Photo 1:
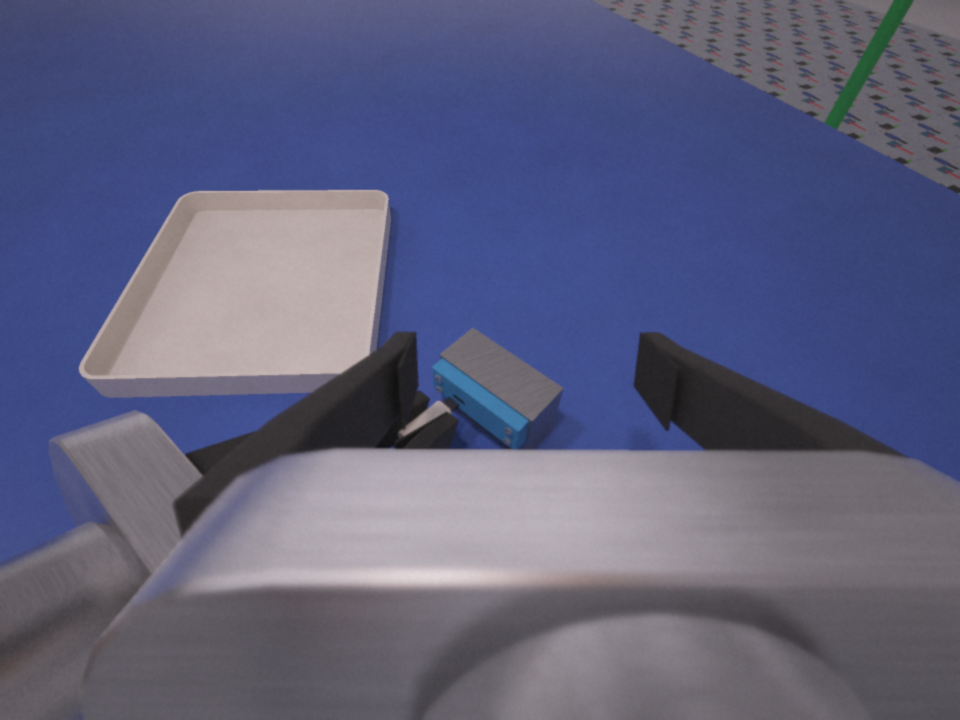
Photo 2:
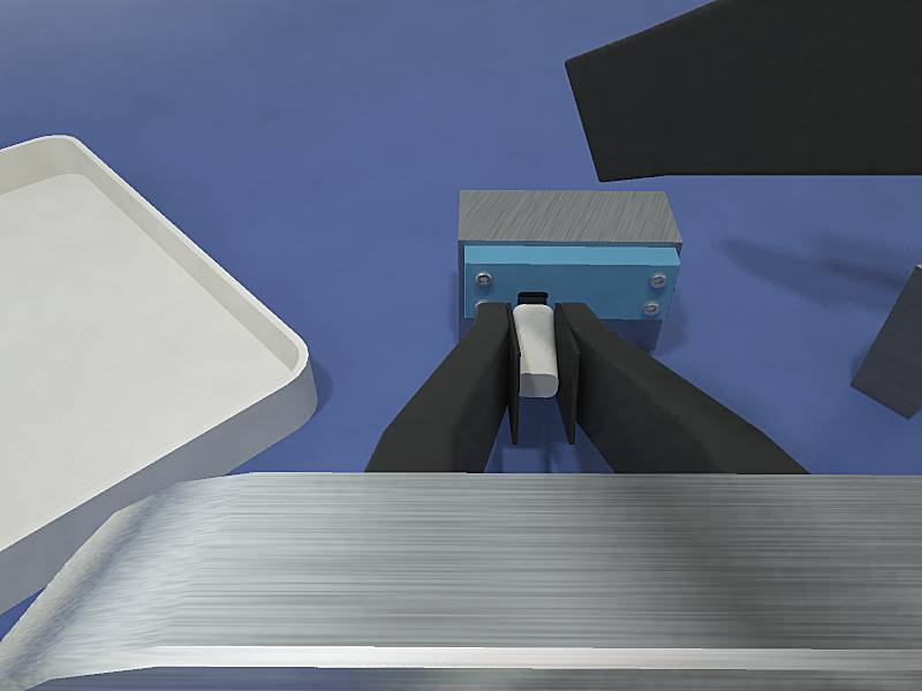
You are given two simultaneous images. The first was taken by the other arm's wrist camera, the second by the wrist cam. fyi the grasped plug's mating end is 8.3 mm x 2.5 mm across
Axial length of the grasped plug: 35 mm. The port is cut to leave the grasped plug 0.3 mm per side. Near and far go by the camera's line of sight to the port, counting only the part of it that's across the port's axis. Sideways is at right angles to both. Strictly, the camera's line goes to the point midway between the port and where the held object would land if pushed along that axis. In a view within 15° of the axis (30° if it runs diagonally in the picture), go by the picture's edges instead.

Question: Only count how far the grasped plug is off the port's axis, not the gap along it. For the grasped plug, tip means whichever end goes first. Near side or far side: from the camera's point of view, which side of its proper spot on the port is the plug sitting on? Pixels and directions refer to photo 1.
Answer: Near side

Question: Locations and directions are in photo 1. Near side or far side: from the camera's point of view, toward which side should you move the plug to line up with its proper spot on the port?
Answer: Far side

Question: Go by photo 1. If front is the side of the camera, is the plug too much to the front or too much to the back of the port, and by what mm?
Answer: Too much to the front, 1 mm.

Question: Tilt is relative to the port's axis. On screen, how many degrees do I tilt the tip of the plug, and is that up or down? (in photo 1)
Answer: 2.6°, up

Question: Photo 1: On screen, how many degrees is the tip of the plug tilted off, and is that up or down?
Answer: 2.6°, down

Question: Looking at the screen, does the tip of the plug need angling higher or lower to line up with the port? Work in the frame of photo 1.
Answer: Higher

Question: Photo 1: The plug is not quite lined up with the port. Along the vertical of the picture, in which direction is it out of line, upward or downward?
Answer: Upward

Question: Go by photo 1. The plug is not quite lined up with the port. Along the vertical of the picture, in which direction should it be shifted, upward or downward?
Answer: Downward
